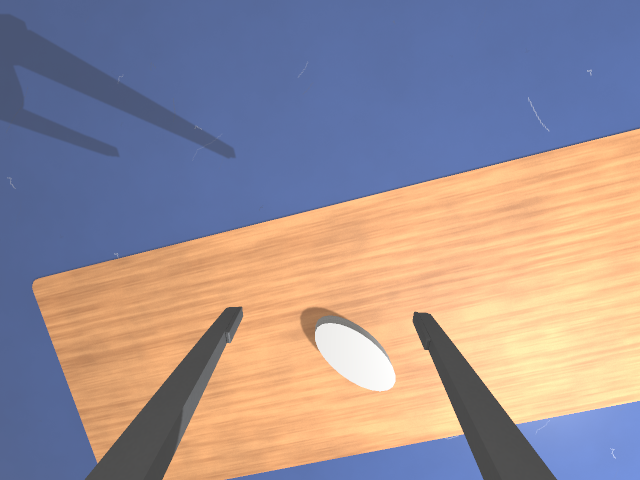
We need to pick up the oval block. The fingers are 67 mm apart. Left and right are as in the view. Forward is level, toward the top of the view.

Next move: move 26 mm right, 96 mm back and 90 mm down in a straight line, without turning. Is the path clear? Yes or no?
Yes
